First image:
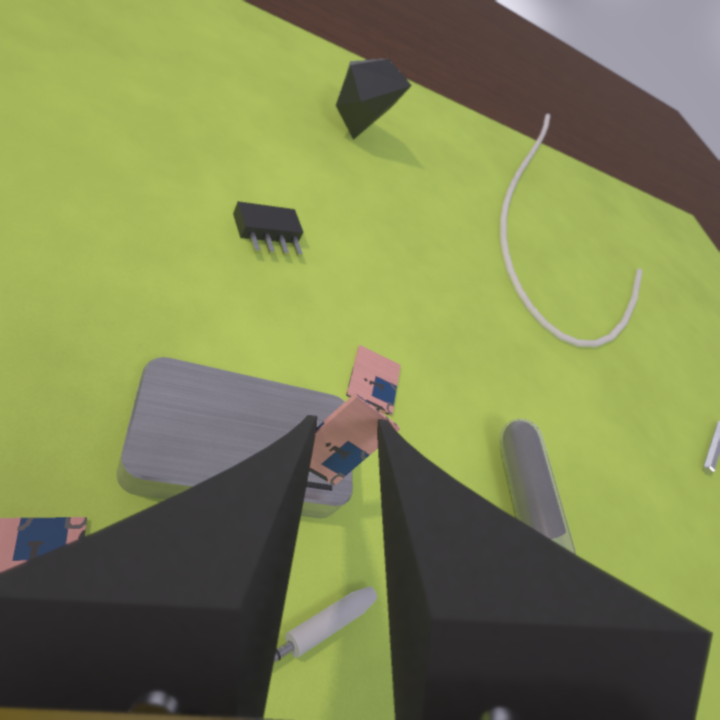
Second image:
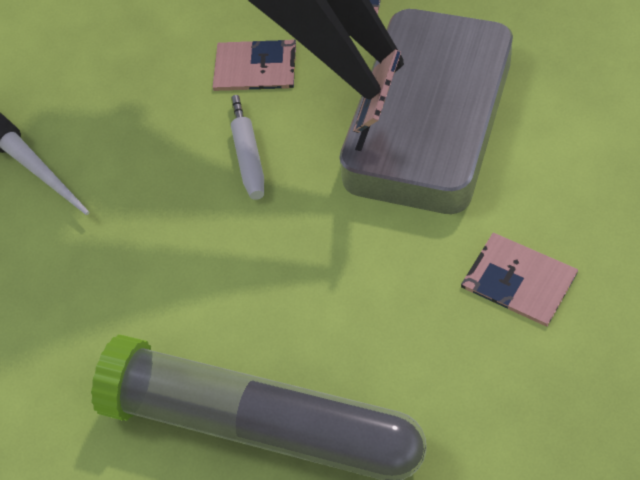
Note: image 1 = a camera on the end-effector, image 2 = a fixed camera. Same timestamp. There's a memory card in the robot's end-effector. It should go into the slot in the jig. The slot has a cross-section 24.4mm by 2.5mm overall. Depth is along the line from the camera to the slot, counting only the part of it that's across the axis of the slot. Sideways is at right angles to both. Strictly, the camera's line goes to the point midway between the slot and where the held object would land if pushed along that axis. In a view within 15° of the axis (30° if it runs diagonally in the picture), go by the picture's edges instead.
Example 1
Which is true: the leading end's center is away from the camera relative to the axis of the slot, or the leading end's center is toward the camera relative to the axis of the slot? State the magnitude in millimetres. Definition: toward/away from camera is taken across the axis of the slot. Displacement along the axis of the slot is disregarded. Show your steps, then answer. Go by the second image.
The second image: leading end at [365, 100], slot at [367, 124]
The first image: leading end at [310, 471], slot at [301, 483]
Let g be the gap along the axis, d the offset away from the second image's camera, and s the offset to the right in the second image
s ≈ 0.1 mm
In the second image it looks 8.6 mm out along the axis: 0.64 g + 0.77 d = 8.6
In the first image it looks 5.0 mm out along the axis: 0.51 g - 0.74 d + 0.43 s = 5.0
Solving: g = 11.8 mm, d = 1.4 mm
Answer: Away, 1.4 mm

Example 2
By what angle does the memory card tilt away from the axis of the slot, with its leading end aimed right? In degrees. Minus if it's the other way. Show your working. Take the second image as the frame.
Leading end at [365, 100]
30 mm back along its center line: [385, 86]
If it were straight, that would be at [361, 40]
The difference has a component of 20.5 px right
At about 3.05 px/mm, that's 20.5 / 3.05 = 6.7 mm
Its rear end leans asin(6.7 / 30) = 13° that way, so its leading end points left
Answer: -13

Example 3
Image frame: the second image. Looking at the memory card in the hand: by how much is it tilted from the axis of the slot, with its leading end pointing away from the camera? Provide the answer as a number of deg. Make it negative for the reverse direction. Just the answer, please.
33
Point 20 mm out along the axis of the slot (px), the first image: [324, 461]
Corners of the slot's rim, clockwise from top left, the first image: [269, 475], [332, 484], [332, 491], [269, 481]
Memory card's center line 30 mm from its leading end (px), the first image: [374, 415]
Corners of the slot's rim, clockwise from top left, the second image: [373, 99], [379, 100], [361, 151], [354, 150]
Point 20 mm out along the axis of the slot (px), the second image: [364, 88]
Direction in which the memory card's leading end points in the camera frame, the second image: [-0.17, 0.03, 0.98]
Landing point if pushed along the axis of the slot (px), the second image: [367, 121]
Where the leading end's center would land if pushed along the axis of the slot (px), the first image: [298, 483]
